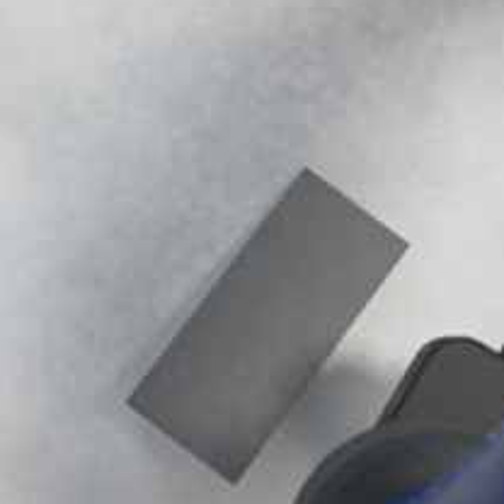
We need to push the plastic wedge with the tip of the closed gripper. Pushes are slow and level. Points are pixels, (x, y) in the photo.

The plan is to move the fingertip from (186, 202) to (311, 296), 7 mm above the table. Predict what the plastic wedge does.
It slides, and turns clockwise by about 35° (seen from above).
